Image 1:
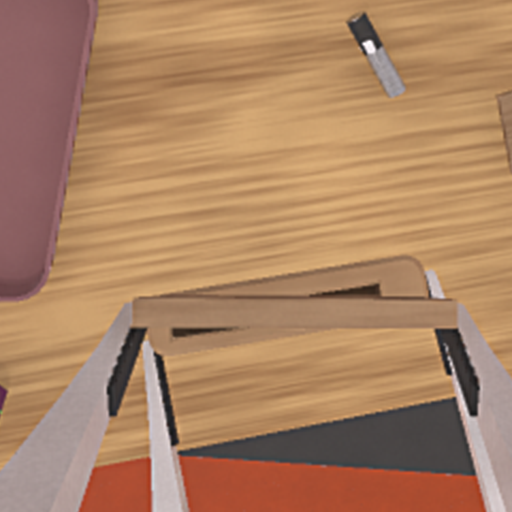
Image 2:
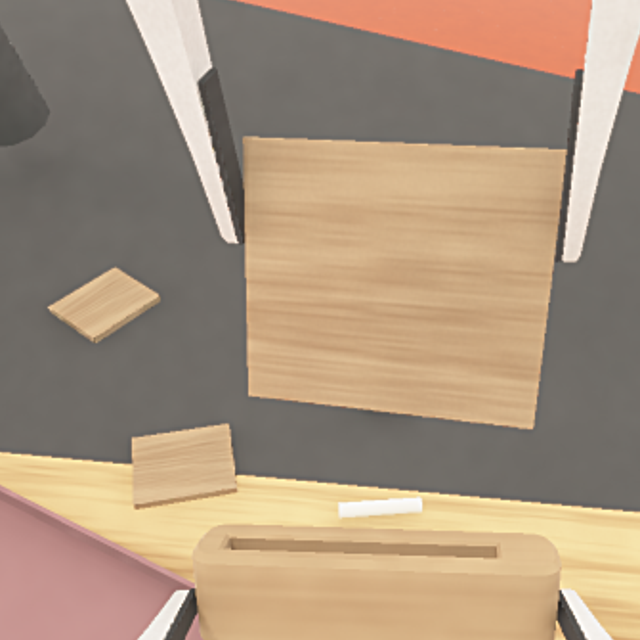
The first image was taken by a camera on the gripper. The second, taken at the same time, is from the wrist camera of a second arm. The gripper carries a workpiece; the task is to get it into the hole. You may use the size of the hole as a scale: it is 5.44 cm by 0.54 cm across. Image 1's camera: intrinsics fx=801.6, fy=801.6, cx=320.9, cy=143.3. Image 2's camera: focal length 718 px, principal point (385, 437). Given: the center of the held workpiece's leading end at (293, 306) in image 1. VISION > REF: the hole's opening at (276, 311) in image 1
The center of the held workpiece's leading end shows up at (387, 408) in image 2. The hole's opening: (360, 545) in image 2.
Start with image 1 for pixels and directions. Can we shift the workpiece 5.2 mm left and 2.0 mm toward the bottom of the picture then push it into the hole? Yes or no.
No. Tilt the workpiece's tail end 3° left, pivoting on its leading end. Roll it 9° counterclockwise, as seen from its tail end. Then make that move, and push it straight in.
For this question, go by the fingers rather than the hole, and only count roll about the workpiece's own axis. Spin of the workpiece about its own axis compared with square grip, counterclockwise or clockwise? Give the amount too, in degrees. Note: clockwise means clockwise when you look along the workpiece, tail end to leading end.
0°
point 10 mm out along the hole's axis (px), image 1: (274, 312)
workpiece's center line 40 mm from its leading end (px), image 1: (295, 312)
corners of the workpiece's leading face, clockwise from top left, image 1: (171, 294), (413, 296), (414, 318), (170, 316)
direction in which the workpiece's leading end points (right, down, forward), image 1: [-0.05, 0.17, 0.98]
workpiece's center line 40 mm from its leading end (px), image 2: (398, 180)
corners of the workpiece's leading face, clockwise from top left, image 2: (248, 396), (258, 389), (534, 421), (533, 429)
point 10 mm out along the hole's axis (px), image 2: (359, 499)
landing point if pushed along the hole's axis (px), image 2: (387, 543)
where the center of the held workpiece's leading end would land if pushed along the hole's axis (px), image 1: (296, 303)
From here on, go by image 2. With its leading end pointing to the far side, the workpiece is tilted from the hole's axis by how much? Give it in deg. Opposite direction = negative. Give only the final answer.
0
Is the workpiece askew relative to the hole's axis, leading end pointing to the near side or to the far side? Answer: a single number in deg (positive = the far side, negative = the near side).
0
